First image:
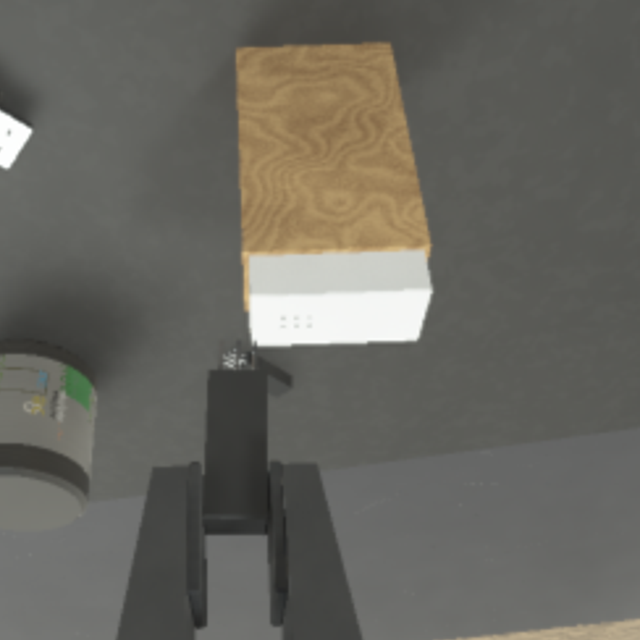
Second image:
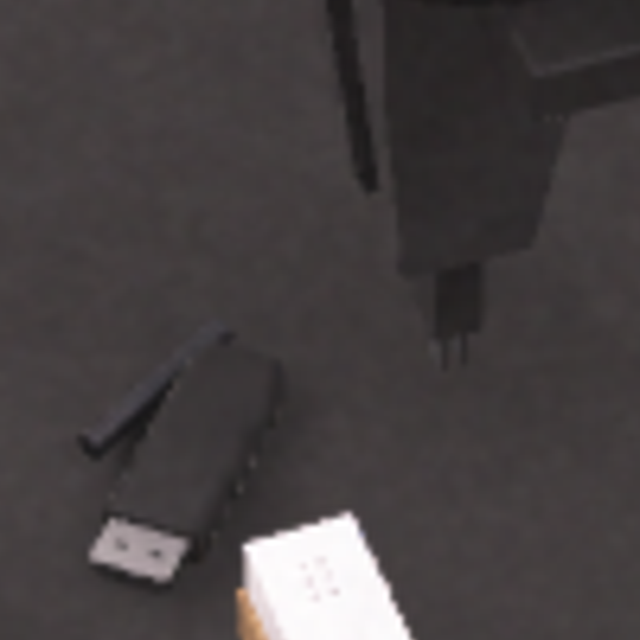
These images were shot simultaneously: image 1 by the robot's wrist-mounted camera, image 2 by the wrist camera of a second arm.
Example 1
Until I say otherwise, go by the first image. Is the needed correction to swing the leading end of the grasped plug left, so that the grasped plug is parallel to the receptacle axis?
Yes
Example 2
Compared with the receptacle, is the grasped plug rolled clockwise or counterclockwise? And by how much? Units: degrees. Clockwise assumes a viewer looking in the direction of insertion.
Can't tell exactly from this view: somewhere between 23 degrees clockwise and 9 degrees counterclockwise. A closer look or another angle would help.
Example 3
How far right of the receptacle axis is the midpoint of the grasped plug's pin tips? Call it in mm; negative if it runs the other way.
-10
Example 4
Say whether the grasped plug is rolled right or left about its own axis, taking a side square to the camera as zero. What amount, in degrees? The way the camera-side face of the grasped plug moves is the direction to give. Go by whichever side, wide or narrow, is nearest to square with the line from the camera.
Can't tell exactly from this view: somewhere between 23 degrees left and 9 degrees right. I'd look again from closer, or from another side.
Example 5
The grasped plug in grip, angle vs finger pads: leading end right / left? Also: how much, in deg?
Right, 2 degrees
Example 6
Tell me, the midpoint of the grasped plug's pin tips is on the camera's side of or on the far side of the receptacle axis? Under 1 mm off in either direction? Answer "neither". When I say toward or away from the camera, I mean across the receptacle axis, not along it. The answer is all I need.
Camera's side
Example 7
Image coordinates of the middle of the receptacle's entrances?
[296, 322]
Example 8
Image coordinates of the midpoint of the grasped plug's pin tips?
[238, 346]
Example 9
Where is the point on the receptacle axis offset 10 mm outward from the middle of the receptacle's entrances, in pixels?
[299, 364]
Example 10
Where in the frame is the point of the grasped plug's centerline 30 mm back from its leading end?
[235, 524]
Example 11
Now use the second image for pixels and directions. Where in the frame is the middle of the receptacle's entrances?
[318, 578]
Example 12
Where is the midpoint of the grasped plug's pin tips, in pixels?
[446, 353]
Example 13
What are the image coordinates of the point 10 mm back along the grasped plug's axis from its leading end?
[446, 293]
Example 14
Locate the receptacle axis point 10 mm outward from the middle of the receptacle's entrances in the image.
[315, 527]
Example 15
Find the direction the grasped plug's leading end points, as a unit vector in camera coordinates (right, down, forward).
[0.02, 0.56, 0.83]
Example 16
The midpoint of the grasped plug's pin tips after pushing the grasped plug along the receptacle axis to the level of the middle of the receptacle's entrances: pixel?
[444, 471]
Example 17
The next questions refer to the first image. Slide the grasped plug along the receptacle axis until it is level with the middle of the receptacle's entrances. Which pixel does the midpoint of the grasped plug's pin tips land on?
[235, 241]
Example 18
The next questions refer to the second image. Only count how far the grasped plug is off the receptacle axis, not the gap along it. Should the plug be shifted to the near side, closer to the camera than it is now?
Yes
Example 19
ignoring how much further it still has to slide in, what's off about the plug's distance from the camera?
it's too far
